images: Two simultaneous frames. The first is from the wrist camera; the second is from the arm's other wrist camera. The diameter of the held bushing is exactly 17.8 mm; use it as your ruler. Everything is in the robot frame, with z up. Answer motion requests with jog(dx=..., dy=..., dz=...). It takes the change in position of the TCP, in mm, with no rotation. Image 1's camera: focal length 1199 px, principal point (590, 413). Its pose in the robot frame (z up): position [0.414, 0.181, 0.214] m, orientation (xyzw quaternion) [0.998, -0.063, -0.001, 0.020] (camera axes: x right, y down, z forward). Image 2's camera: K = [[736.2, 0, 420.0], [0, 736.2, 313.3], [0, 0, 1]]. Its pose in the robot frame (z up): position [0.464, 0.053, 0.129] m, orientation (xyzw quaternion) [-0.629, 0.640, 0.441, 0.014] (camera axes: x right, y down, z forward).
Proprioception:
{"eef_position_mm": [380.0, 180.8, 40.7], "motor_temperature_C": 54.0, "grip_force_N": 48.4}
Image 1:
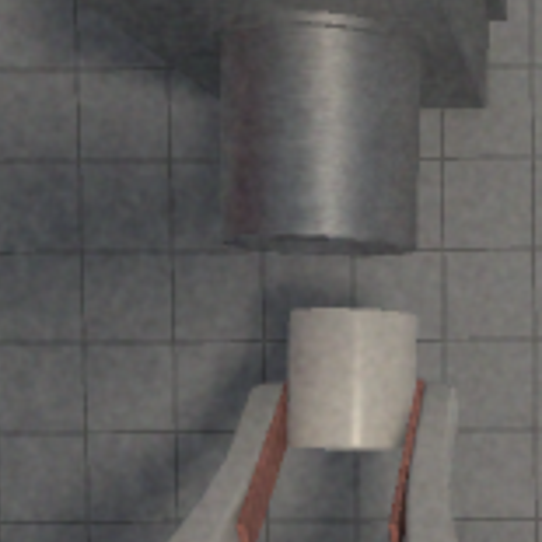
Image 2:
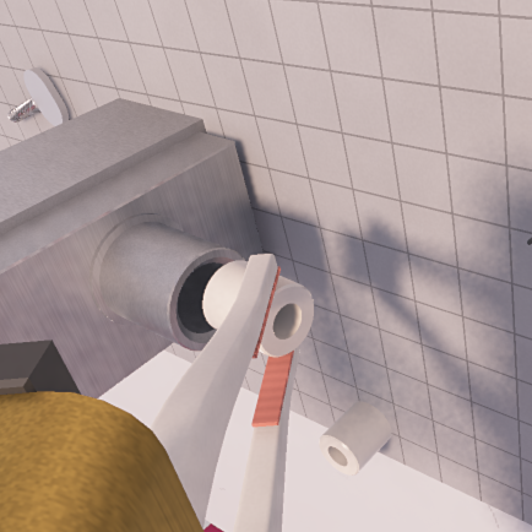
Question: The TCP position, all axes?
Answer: [380.0, 180.8, 40.7]
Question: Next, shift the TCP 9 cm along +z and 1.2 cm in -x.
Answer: jog(dx=-12.0, dy=0.0, dz=90.0)
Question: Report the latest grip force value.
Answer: 48.4 N
